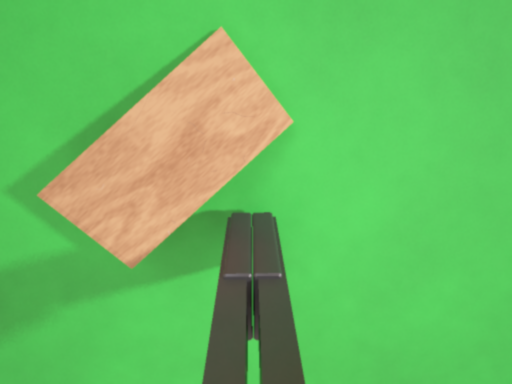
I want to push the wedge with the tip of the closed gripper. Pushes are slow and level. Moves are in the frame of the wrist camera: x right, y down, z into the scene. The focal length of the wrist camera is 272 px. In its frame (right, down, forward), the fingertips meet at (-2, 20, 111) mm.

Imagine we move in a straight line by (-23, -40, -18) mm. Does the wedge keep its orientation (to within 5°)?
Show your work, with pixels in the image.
The push goes from (252, 239) to (183, 130).
In the image, it goes mostly up.
The center of mass is at (158, 169).
The push's line passes right of the center of mass.
Pushing up, right of the center of mass, turns it counterclockwise.
Answer: No
